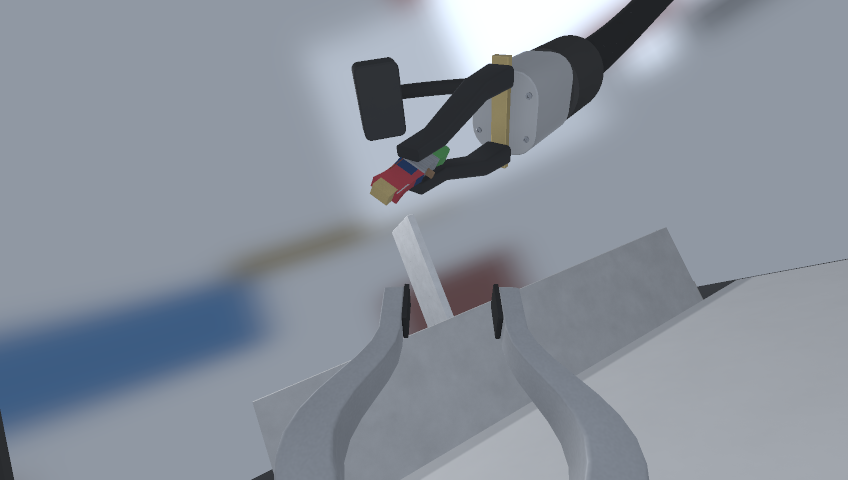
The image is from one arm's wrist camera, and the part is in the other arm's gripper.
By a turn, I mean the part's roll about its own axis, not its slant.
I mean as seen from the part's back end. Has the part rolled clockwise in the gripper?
no
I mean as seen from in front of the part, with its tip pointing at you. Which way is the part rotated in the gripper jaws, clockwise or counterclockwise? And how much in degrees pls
clockwise, 28°
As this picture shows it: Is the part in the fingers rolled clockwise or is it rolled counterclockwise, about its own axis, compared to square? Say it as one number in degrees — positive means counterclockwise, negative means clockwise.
-28
